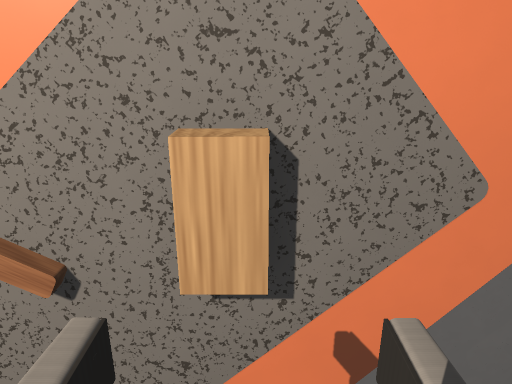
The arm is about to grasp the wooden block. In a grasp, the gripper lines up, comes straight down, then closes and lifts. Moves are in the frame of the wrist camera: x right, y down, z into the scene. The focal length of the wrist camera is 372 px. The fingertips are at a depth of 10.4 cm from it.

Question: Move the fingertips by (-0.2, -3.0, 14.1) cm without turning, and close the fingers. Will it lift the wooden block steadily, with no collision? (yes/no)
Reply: no

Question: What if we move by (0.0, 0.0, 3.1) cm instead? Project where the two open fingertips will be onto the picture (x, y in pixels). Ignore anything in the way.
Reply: (144, 312) and (350, 313)
